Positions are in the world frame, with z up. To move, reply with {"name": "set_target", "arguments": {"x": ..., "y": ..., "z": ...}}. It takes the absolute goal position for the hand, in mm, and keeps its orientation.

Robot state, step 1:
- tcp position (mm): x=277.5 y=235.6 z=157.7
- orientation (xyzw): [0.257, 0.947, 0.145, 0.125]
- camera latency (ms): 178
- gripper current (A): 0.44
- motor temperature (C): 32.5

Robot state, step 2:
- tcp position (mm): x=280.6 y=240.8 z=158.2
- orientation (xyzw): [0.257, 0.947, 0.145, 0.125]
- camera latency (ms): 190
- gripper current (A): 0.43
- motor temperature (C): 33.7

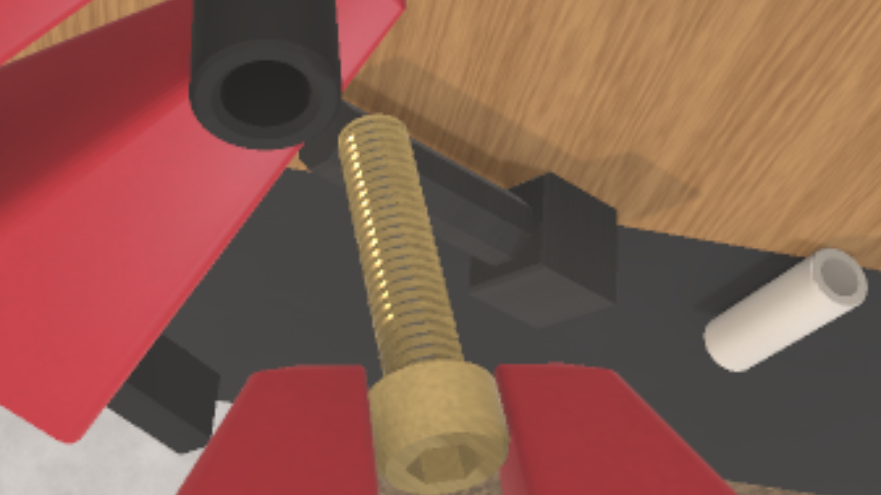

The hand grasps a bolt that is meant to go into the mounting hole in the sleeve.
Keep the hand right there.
{"name": "set_target", "arguments": {"x": 280.6, "y": 240.8, "z": 158.2}}
